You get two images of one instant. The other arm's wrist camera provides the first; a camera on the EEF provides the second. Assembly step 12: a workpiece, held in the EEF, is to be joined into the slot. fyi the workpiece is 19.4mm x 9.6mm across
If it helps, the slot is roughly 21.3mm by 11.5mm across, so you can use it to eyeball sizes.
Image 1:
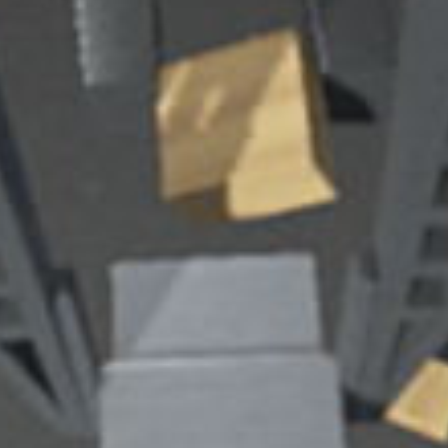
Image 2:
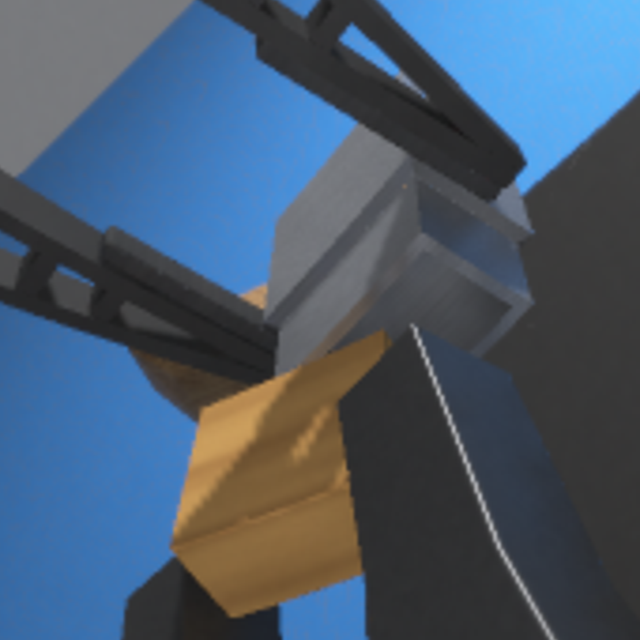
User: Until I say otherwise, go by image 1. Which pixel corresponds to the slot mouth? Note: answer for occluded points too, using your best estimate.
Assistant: (213, 283)

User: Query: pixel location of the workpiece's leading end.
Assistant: (251, 198)

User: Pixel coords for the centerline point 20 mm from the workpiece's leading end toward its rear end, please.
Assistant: (239, 69)

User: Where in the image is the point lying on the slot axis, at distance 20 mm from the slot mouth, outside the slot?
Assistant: (205, 150)

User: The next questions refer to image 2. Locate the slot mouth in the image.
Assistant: (400, 351)

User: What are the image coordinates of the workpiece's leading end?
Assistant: (316, 405)

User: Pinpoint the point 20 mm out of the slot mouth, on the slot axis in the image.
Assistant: (408, 477)

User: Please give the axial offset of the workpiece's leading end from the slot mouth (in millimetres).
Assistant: 8.6 mm

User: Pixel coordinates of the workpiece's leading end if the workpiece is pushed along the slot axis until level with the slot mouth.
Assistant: (319, 355)

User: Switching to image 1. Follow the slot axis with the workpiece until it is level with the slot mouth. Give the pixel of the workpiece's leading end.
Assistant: (256, 259)

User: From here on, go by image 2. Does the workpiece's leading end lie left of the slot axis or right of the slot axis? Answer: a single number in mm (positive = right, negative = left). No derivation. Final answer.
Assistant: -8.2

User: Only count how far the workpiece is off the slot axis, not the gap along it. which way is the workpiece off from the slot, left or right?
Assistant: left

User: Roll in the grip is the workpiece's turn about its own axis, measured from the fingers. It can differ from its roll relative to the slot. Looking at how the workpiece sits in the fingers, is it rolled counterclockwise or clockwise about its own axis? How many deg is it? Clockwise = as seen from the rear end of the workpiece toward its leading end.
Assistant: clockwise, 23°

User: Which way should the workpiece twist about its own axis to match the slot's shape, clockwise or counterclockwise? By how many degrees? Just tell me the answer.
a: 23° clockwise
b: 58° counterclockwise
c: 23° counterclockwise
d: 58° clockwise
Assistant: c

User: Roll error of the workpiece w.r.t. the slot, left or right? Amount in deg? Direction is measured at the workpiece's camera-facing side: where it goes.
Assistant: right, 23°
